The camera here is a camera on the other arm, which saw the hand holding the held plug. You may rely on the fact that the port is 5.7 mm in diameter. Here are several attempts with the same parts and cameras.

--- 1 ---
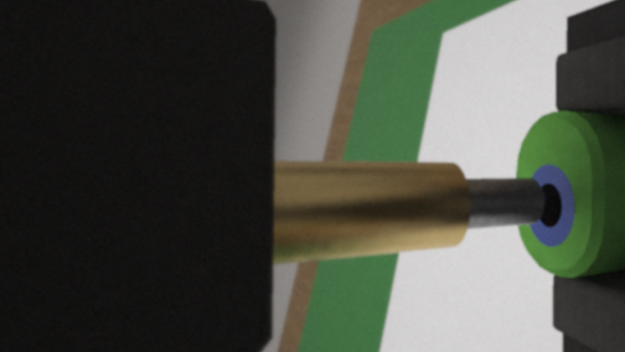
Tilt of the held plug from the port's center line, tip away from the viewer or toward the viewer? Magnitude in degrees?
0 degrees
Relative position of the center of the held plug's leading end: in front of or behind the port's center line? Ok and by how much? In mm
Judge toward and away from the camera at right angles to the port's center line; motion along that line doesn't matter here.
In front, 4 mm
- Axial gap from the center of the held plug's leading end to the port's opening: 5 mm

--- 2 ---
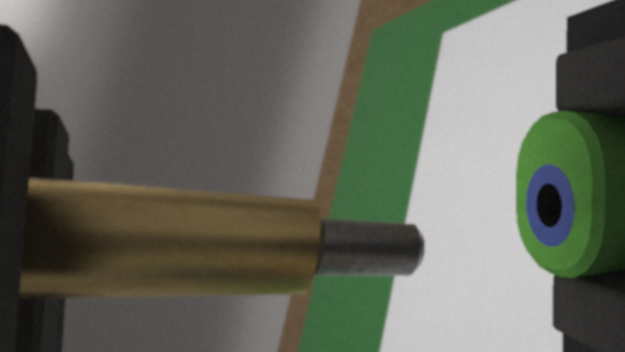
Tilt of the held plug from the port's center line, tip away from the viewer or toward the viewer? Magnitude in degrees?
Toward, 1 degree
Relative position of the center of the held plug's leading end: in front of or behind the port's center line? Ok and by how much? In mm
0 mm
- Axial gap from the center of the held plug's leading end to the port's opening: 18 mm

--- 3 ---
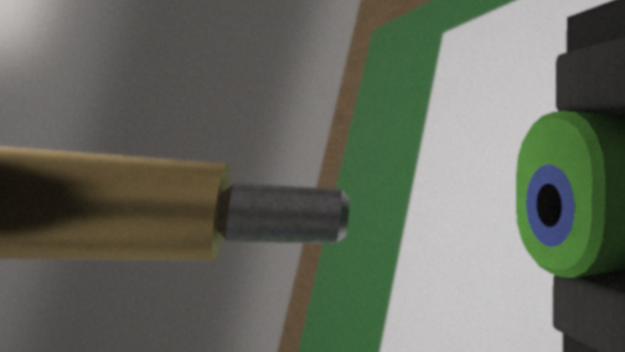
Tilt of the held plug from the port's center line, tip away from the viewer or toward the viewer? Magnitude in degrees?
Toward, 10 degrees
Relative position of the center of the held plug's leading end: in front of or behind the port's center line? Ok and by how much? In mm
0 mm
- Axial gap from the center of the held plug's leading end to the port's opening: 25 mm

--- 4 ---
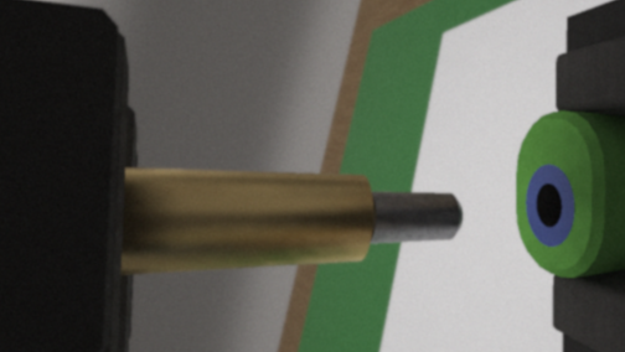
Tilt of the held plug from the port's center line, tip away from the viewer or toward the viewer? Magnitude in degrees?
0 degrees
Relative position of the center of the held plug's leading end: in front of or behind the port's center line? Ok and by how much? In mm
Behind, 1 mm
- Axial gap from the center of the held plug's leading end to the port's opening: 13 mm
